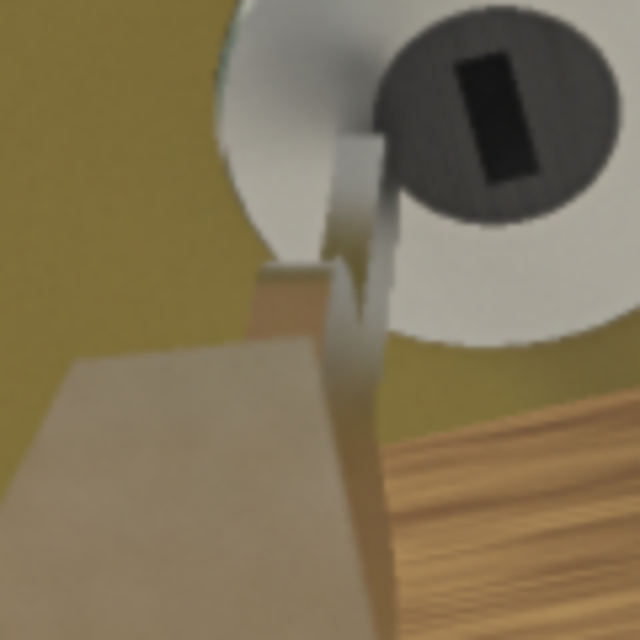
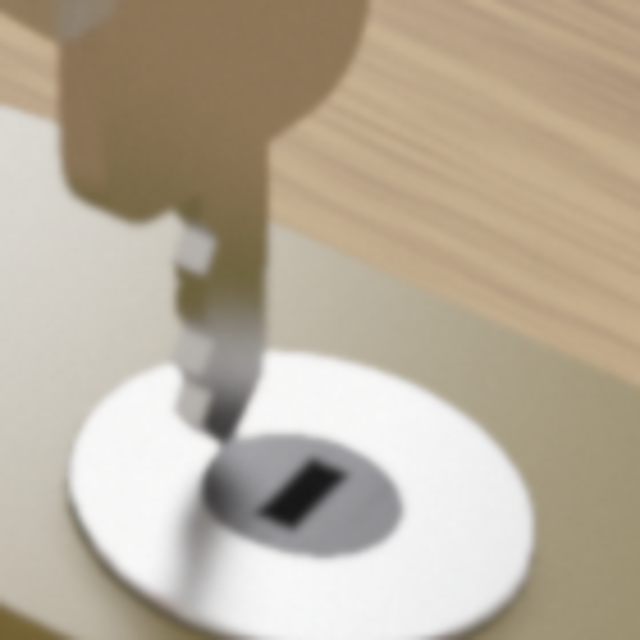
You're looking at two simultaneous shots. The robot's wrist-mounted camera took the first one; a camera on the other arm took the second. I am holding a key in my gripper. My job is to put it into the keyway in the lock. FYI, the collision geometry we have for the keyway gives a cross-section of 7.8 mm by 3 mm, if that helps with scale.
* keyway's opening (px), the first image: (497, 118)
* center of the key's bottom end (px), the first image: (374, 158)
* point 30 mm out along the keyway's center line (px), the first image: (533, 458)
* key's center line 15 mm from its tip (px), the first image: (350, 341)
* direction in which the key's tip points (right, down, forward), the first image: [0.06, -0.75, 0.66]
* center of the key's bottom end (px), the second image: (215, 432)
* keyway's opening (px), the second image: (302, 494)
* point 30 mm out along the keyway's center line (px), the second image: (381, 104)
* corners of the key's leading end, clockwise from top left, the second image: (189, 433), (210, 417), (241, 432), (220, 448)
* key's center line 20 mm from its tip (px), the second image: (217, 172)
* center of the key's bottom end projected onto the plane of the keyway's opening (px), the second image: (212, 449)
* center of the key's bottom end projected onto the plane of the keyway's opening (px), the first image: (373, 144)
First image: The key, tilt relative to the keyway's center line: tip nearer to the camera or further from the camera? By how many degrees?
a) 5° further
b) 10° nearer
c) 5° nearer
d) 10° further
c
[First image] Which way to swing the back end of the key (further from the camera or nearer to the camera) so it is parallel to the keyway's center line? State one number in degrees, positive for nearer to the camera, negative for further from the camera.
5
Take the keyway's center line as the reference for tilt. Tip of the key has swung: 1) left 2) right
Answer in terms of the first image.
2
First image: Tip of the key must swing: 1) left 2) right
1
